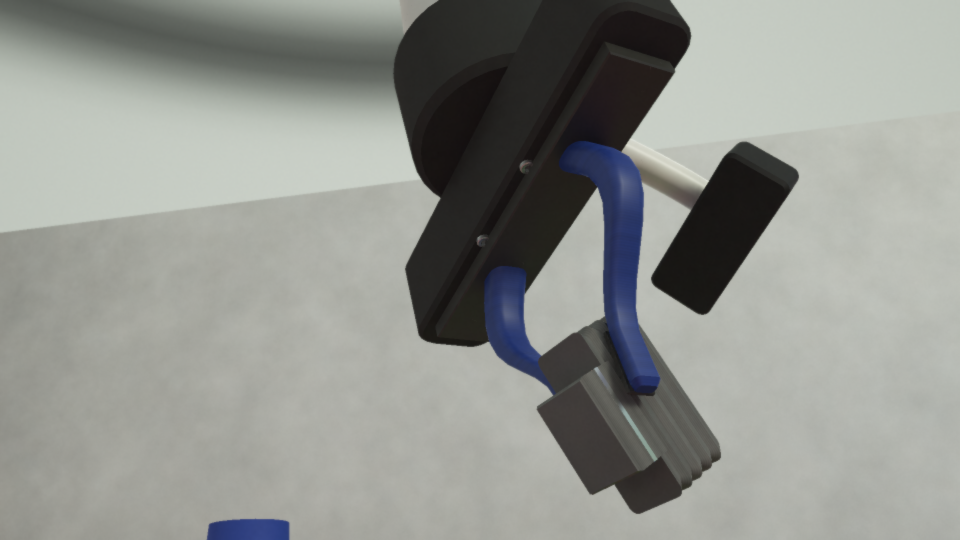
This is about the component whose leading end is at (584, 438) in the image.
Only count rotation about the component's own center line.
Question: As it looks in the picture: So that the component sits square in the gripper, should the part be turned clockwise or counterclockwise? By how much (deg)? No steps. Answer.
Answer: 12° counterclockwise
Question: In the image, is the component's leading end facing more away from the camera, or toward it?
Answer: Toward
